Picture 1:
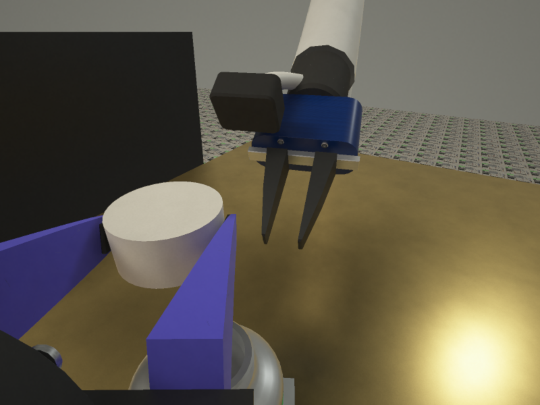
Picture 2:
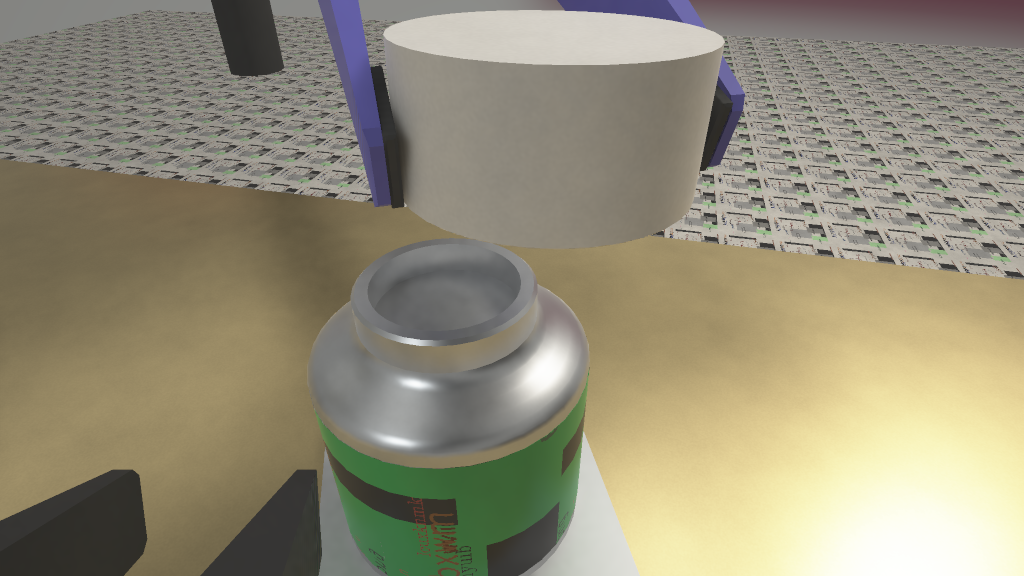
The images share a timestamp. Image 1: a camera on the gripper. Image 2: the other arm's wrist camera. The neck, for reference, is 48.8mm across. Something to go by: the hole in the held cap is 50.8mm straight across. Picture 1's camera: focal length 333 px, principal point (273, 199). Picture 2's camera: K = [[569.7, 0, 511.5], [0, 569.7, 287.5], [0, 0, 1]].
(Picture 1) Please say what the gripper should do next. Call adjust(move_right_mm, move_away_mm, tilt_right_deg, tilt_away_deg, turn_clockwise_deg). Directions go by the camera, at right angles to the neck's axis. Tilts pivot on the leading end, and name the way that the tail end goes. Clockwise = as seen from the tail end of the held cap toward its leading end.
adjust(7.6, -33.2, 2, 2, 0)
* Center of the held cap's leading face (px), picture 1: (173, 250)
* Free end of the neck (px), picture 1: (203, 353)
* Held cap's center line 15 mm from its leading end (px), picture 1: (168, 226)
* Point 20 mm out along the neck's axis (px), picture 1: (200, 323)
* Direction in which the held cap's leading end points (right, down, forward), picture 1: [0.01, 0.87, 0.49]
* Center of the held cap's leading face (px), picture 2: (544, 181)
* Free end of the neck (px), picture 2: (445, 282)
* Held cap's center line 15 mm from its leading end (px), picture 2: (548, 99)
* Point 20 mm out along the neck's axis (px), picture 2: (438, 214)
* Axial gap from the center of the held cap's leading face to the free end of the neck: 40 mm
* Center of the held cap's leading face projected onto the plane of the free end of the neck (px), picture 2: (540, 342)
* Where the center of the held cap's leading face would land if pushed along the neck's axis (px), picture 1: (182, 308)

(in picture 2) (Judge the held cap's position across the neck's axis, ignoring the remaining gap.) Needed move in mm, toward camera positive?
-25 mm

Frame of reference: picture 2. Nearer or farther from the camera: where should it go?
farther
